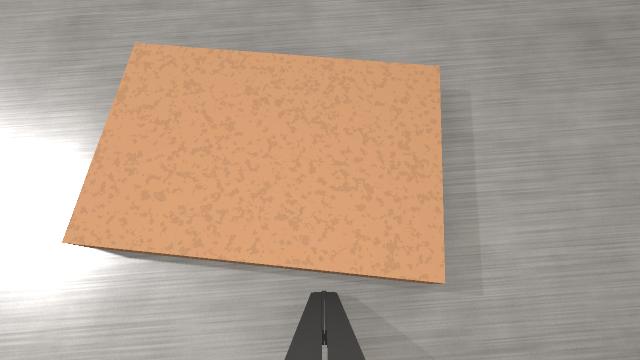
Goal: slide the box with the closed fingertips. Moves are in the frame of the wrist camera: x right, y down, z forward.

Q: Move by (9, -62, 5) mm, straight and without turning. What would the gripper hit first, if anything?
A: The box
